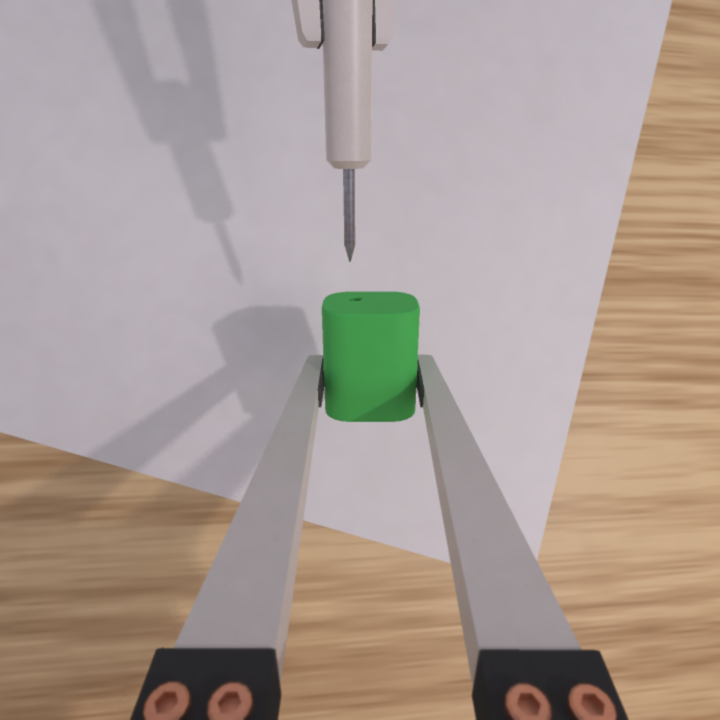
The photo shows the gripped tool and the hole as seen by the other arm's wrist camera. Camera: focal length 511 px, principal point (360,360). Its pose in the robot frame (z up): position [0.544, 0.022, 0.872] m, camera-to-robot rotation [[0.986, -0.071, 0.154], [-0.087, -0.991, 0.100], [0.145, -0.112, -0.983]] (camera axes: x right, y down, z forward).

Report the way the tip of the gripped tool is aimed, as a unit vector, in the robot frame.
[0.00, -0.87, -0.50]
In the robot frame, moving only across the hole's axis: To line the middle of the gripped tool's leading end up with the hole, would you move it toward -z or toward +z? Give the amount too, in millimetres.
2 mm +z
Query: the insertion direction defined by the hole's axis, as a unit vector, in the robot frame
[0.00, -0.87, -0.50]
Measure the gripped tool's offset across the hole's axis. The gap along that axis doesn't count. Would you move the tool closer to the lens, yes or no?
Yes
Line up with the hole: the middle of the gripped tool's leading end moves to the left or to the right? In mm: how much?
1 mm right
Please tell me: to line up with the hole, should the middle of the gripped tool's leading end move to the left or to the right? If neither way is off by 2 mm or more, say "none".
none
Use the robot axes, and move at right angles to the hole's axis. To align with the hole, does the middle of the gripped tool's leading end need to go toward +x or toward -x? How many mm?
1 mm +x
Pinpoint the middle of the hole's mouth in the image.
(354,298)
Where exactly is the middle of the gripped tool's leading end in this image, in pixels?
(350,261)
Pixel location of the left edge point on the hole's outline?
(348,298)
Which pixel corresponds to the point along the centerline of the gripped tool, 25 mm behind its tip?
(348,168)
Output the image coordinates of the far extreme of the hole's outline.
(354,296)
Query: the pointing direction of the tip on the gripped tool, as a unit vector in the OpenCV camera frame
[0.00, 0.92, 0.40]
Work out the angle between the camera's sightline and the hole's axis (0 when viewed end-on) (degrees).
73
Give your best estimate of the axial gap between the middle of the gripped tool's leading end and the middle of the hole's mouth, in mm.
10
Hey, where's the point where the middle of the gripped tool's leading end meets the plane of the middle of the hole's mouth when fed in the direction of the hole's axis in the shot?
(350,297)
